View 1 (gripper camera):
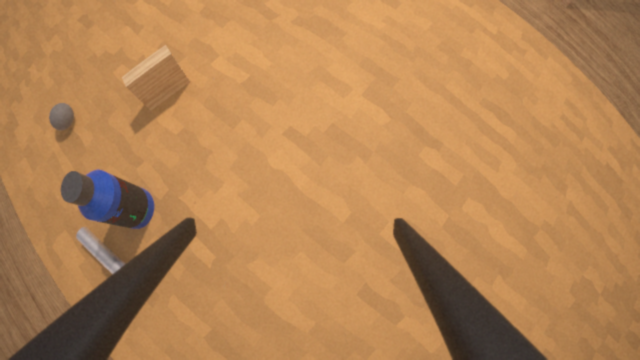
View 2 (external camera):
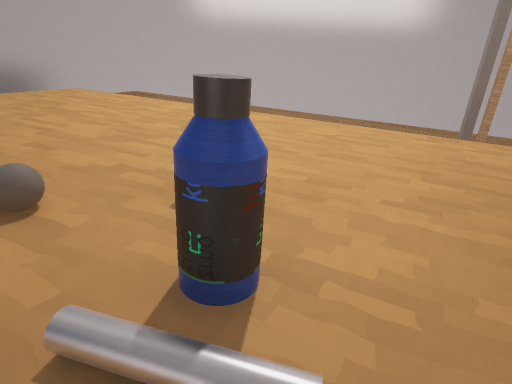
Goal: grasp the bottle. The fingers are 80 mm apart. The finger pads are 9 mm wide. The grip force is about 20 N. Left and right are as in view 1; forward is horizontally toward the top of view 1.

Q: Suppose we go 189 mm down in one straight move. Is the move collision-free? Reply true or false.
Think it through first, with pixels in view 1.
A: Path of the gripper's tip: [292, 227] to [307, 244]
Height above the table: 206 mm to 17 mm
Nothing is in the way.
Answer: true
